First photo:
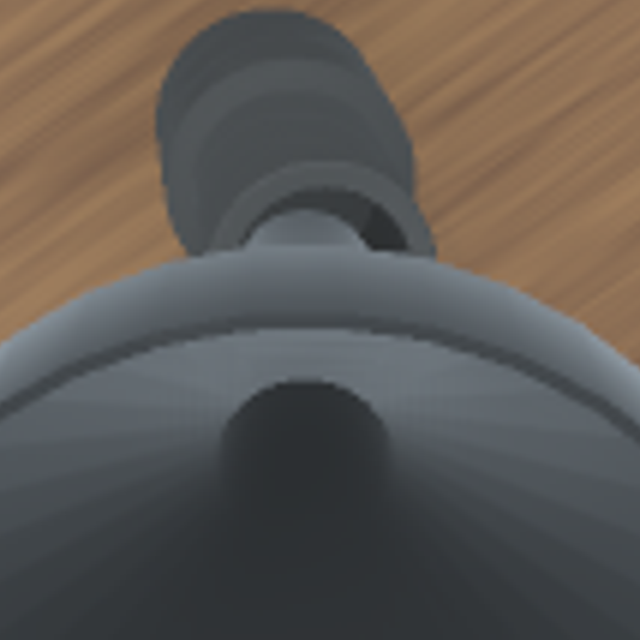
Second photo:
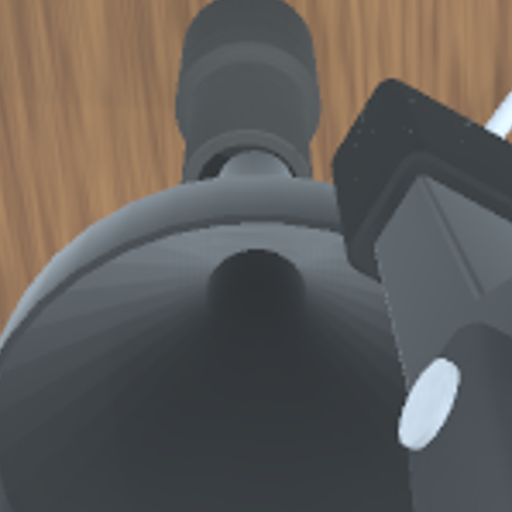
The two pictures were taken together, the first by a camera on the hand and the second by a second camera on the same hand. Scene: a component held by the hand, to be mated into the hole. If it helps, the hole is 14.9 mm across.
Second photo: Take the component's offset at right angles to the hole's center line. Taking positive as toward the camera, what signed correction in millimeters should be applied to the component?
-1.1 mm
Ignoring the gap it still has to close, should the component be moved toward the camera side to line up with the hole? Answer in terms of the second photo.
No
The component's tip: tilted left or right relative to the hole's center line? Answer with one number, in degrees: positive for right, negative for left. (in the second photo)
0
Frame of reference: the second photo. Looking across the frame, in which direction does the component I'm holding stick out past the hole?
To the right.
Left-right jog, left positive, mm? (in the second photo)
1.1 mm
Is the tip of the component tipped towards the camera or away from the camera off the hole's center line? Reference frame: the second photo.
away
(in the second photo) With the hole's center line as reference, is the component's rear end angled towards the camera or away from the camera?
towards
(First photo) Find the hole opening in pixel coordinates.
(323, 274)
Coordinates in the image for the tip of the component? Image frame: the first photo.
(305, 272)
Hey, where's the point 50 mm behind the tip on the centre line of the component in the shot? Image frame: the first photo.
(305, 543)
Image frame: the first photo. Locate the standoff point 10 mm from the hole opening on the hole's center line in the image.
(335, 310)
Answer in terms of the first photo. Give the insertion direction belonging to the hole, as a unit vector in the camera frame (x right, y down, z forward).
[-0.09, -0.18, 0.98]
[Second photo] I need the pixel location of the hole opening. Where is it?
(247, 191)
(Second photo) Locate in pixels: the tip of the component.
(255, 186)
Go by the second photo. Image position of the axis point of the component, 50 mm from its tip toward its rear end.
(256, 342)
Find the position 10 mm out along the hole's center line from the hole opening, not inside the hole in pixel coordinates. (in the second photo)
(246, 223)
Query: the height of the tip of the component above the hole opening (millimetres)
0.7 mm
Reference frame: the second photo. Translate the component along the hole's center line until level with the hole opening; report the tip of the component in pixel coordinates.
(255, 184)
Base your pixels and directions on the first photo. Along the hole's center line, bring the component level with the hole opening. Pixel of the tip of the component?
(304, 270)
